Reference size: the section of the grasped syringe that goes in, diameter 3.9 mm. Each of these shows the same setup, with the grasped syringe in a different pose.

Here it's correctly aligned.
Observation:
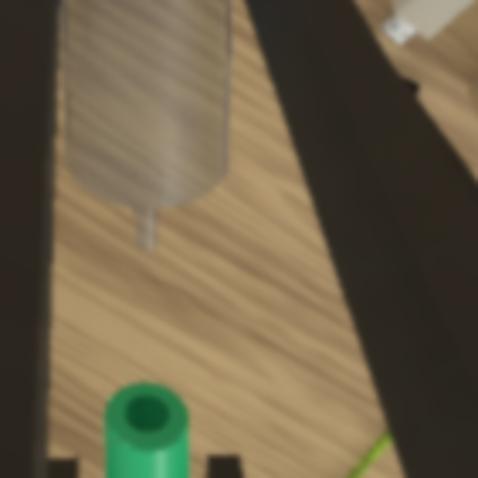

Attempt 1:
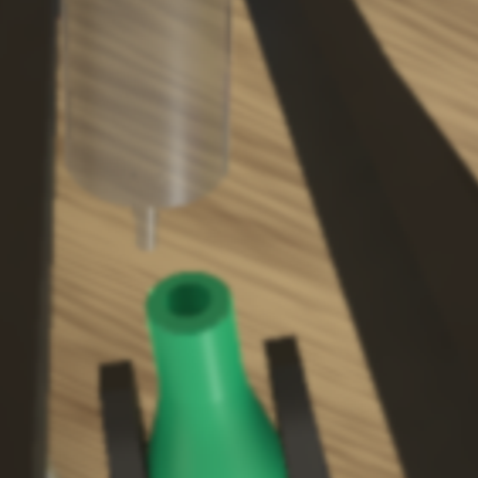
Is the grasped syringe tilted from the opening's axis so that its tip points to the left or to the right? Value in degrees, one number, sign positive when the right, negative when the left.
-9

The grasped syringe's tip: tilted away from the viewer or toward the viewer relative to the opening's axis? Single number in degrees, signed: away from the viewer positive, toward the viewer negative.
0

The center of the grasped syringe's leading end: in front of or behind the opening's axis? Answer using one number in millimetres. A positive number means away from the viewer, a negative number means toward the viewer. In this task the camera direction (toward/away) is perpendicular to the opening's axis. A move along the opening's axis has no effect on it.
1

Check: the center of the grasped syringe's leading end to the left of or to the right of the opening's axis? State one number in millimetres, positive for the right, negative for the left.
-4
